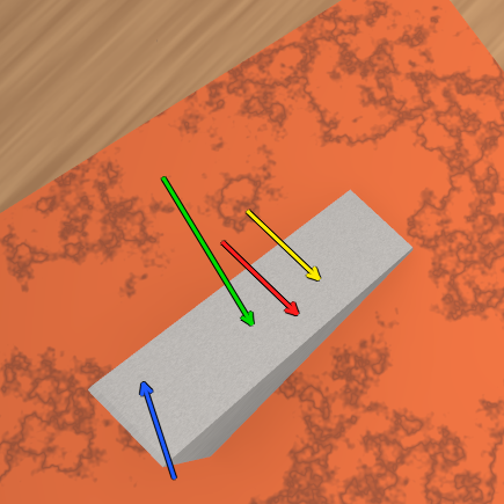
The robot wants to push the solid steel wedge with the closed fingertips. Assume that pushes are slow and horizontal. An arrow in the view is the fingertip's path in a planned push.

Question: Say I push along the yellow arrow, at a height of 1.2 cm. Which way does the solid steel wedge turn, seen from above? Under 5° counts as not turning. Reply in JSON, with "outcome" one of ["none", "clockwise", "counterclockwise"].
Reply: {"outcome": "clockwise"}
